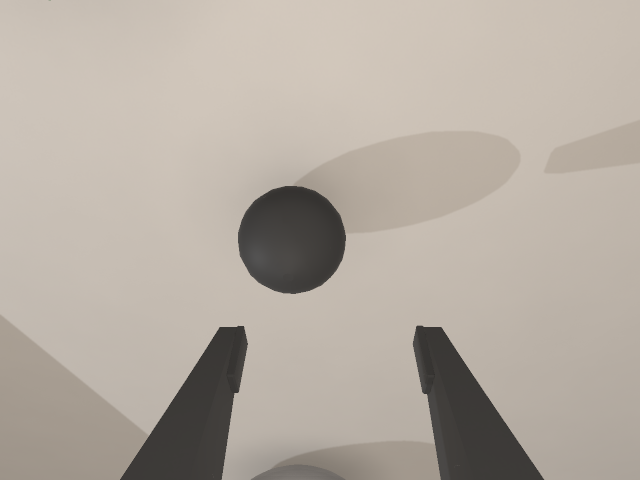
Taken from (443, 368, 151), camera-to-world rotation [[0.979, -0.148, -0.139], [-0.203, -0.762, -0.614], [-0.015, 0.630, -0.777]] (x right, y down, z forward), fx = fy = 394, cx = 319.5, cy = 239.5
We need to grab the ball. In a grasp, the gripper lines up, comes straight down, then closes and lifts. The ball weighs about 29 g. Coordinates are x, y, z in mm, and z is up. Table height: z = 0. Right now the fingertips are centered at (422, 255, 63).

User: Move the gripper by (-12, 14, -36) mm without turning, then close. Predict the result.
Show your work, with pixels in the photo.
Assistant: Open fingertips: (222, 245) and (367, 244)
Their height above the table: 27 mm
Way in: clear.
The fingers overlap it by 18 mm from their tips.
Width at the pads: 42 mm
Once gripped, the pads press on it about 10° from head-on.
Weight: about 29 g
Center of mass: (292, 239), 1 mm horizontally from the middle of where it's gripped
The pads can hold that.
Answer: It's held firmly, and lifts cleanly.

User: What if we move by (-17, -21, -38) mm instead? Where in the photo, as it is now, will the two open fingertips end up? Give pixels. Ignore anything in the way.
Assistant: (239, 299) and (366, 298)

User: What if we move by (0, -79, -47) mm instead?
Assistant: (302, 351) and (407, 351)
